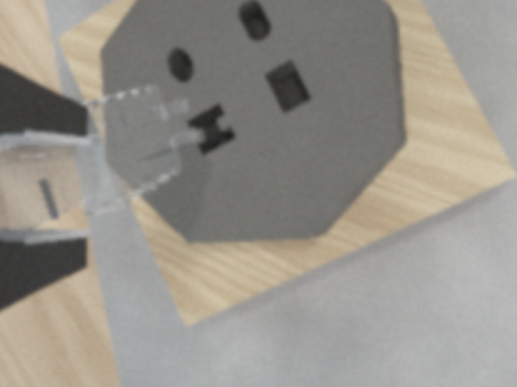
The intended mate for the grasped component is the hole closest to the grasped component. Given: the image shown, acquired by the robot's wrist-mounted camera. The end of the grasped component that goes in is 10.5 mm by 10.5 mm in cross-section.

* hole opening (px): [211, 129]
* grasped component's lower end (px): [173, 124]
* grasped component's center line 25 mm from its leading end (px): [138, 139]
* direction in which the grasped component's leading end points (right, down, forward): [0.32, -0.21, 0.93]
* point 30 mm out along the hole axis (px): [169, 121]
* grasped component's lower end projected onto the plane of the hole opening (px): [216, 133]

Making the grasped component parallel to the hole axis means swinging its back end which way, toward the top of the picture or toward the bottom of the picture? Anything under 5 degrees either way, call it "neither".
up

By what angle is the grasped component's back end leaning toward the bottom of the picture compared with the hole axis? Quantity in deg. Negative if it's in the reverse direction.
11

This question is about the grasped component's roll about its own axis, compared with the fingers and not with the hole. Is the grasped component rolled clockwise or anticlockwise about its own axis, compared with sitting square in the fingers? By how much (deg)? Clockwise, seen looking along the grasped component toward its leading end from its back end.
14 degrees anticlockwise

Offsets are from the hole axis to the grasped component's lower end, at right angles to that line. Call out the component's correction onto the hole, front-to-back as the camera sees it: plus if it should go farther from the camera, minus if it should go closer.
+2 mm

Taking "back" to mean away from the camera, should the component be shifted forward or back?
back

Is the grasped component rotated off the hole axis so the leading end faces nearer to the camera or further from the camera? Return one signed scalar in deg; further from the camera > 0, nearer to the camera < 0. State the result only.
7

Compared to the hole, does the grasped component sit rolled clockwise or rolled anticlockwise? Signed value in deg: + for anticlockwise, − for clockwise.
-13
